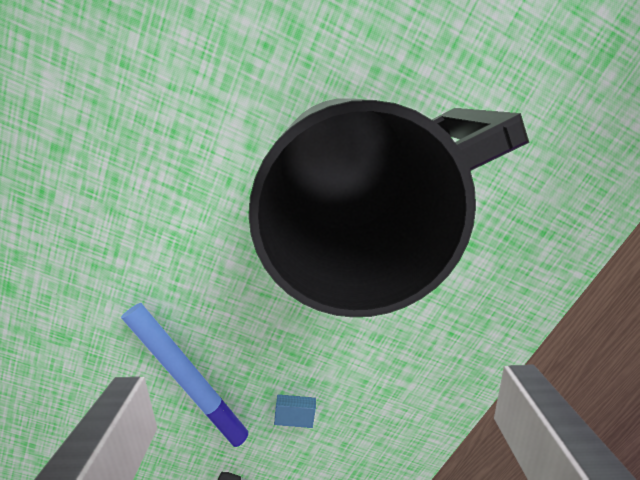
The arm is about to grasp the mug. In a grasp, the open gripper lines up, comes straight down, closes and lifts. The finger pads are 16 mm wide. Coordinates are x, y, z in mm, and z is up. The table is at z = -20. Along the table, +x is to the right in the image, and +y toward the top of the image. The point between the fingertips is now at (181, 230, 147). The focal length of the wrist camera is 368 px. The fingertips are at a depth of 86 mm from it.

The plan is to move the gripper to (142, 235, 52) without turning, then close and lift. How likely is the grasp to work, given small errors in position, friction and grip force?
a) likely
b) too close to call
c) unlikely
a

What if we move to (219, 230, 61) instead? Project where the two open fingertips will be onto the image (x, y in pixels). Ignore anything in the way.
(315, 254) and (494, 249)

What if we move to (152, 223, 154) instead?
(10, 456) and (377, 444)

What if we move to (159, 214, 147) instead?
(74, 454) and (399, 444)
